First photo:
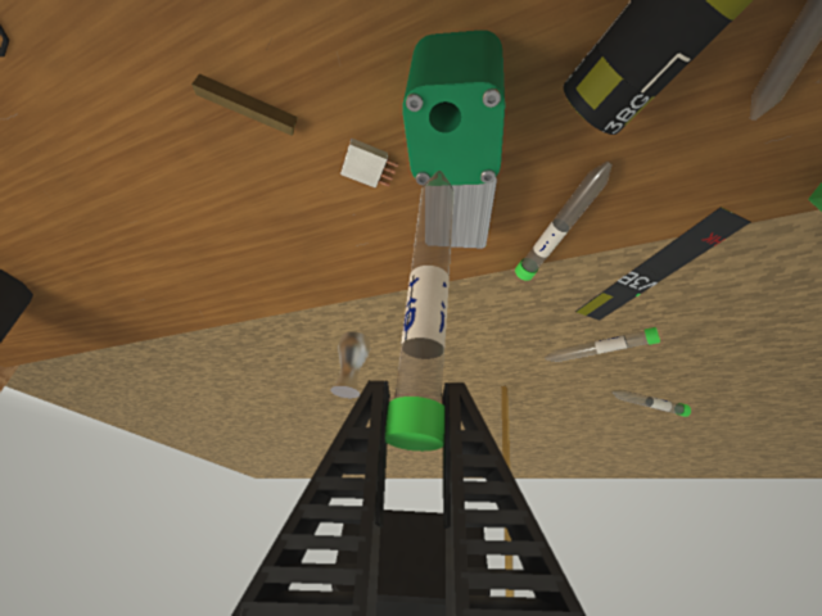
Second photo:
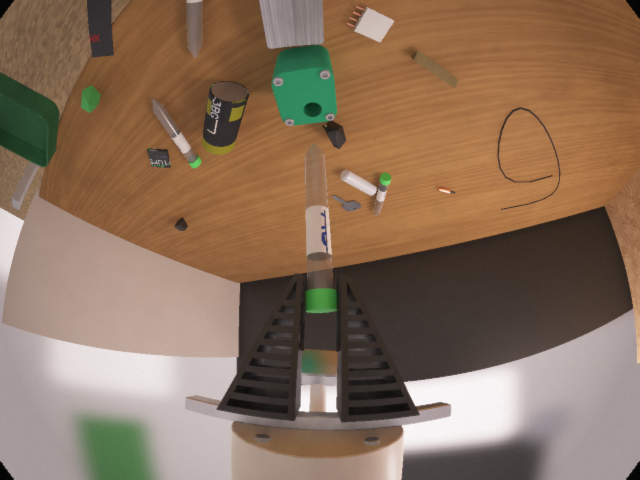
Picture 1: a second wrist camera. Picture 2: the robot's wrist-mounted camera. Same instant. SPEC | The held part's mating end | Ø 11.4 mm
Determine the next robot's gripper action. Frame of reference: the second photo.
Shift the held part 0.7 mm towards the camera. Then guide it straight in.
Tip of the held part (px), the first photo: (439, 174)
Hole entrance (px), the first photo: (445, 117)
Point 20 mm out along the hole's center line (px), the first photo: (442, 147)
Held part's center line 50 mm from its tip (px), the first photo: (428, 284)
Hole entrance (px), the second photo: (312, 109)
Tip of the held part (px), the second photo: (314, 145)
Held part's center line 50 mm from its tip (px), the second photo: (317, 215)
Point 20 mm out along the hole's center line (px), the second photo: (313, 127)
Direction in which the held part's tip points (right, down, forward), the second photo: [-0.04, -0.91, 0.41]
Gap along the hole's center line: 36.8 mm
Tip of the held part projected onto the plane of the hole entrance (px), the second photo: (312, 110)
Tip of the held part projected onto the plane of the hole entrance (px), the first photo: (445, 116)
